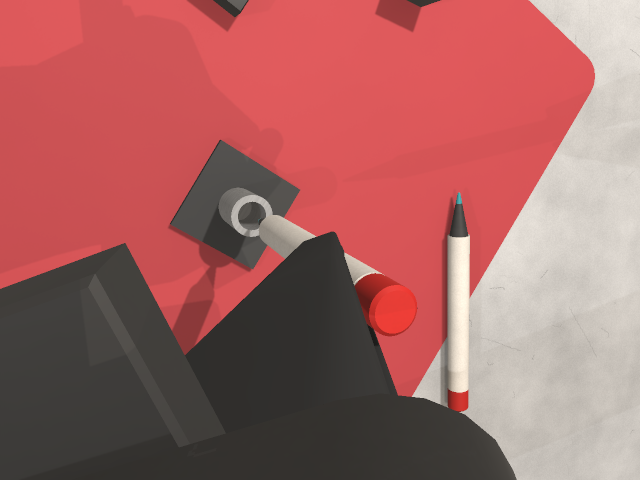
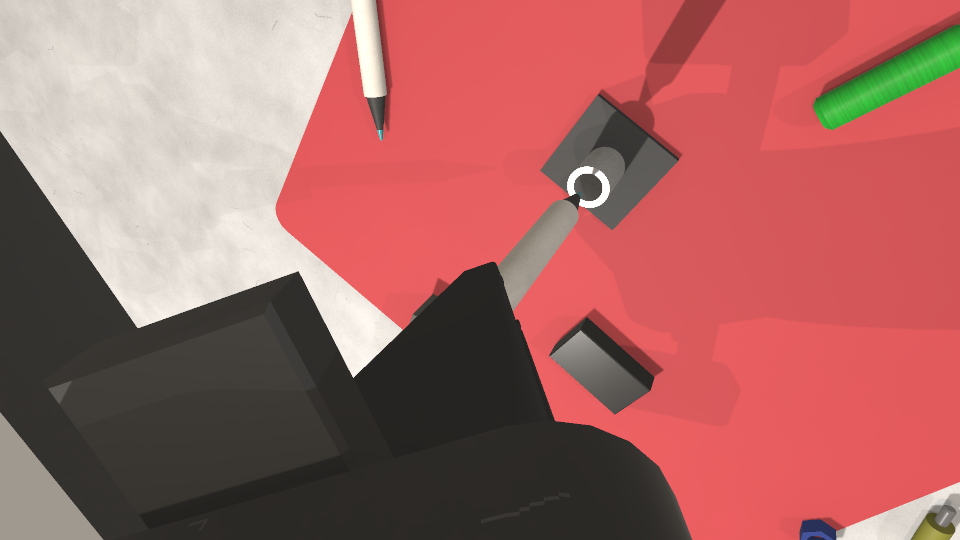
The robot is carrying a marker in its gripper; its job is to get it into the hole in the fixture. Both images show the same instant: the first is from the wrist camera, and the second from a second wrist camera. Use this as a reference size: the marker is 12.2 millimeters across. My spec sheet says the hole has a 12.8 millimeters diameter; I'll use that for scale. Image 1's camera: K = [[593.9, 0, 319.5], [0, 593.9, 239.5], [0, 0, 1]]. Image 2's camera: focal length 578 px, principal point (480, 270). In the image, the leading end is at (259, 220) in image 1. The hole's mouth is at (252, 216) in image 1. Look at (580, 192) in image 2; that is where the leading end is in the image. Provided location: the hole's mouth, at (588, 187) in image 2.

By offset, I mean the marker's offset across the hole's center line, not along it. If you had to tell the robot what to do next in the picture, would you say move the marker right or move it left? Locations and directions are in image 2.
I'd say move it right.
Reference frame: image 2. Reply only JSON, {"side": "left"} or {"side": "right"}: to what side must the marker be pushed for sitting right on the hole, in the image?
{"side": "right"}
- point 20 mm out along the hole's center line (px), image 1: (263, 223)
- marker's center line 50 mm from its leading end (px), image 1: (292, 243)
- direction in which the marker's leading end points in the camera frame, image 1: [-0.33, -0.19, 0.92]
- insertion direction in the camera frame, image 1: [-0.34, -0.19, 0.92]
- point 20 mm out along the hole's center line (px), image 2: (574, 204)
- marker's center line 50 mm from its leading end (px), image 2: (541, 241)
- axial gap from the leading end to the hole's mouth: 8.8 mm
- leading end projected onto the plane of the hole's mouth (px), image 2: (586, 185)
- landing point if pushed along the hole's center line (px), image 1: (254, 217)
